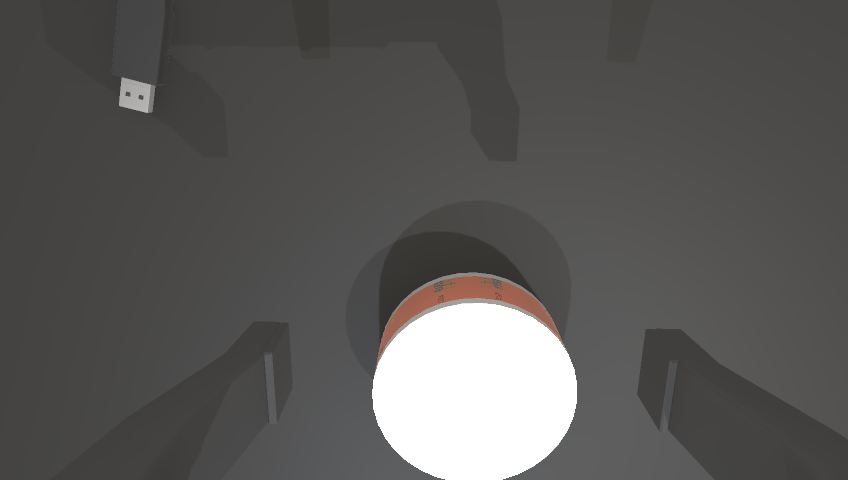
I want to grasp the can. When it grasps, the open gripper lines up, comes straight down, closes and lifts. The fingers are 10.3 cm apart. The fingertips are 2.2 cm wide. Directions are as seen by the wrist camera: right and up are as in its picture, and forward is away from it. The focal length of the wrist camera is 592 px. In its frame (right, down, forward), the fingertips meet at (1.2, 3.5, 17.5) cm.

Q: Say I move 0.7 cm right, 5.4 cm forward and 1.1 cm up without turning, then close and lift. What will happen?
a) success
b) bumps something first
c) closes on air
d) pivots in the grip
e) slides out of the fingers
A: c

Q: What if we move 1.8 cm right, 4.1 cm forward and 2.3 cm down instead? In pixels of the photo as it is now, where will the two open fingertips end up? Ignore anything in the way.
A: (365, 395) and (648, 400)

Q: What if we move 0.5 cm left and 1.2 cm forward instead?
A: (283, 347) and (609, 353)

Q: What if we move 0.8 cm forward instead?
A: (296, 350) and (631, 356)

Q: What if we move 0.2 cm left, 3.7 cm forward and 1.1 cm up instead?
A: (308, 305) and (596, 310)

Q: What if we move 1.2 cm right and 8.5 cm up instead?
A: (332, 69) and (681, 73)

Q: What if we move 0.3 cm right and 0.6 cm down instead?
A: (299, 375) and (649, 382)

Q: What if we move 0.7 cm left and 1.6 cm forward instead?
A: (280, 345) and (599, 351)

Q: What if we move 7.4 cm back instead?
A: (194, 437) and (801, 450)
